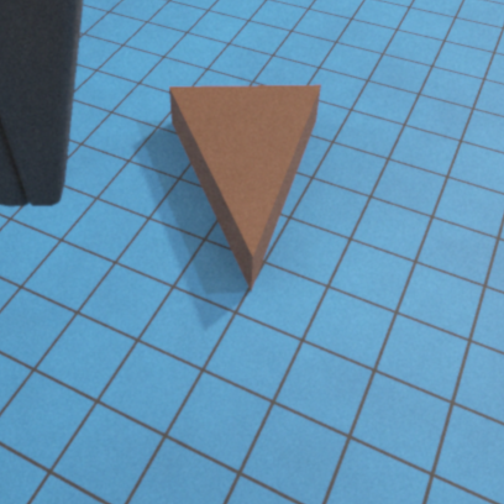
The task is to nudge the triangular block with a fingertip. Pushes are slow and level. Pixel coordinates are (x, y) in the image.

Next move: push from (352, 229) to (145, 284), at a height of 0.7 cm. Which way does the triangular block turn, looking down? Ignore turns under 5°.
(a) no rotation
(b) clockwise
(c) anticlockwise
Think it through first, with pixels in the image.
In the image, it goes mostly left.
The center of mass is at (246, 152).
The push's line passes below the center of mass.
Pushing left, below the center of mass, turns it clockwise.
Answer: b
